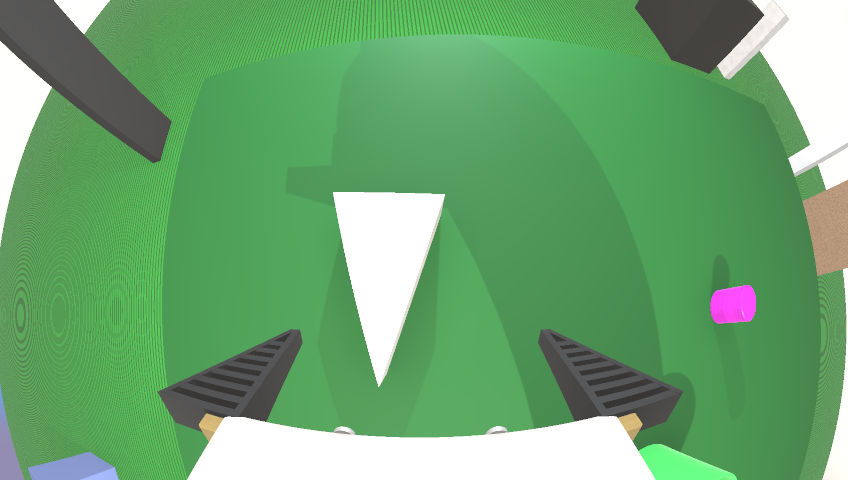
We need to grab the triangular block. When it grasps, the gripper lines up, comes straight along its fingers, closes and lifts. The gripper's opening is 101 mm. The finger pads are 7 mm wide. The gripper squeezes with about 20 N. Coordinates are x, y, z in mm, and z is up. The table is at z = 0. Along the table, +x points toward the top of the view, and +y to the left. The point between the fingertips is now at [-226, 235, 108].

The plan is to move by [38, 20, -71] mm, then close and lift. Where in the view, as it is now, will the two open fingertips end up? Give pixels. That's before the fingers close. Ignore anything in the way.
[315, 270] and [467, 271]

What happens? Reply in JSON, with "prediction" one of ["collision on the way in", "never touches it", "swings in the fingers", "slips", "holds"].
{"prediction": "holds"}

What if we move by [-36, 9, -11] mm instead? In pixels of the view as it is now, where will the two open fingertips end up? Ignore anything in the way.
[293, 407] and [510, 412]

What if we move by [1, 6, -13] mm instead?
[299, 332] and [516, 333]
